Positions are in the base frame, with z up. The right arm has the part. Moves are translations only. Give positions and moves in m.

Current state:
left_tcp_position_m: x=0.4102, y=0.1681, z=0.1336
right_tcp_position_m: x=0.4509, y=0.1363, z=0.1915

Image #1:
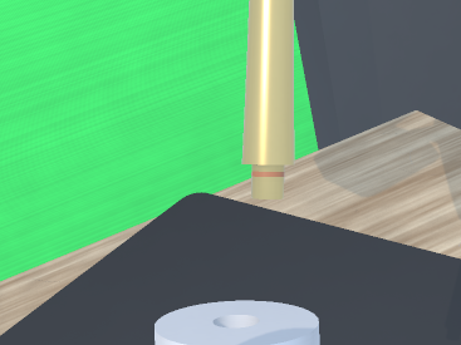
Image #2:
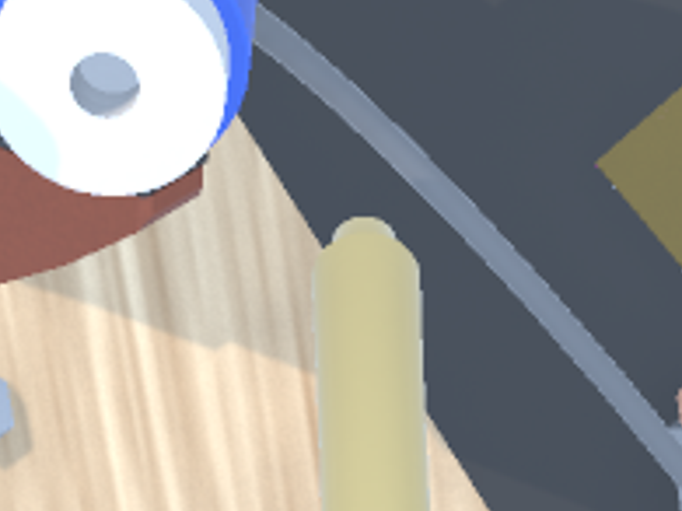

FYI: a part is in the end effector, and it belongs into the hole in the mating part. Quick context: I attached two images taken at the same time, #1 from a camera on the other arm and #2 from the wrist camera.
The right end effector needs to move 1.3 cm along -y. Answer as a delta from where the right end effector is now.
x=0.0000, y=-0.0130, z=0.0000
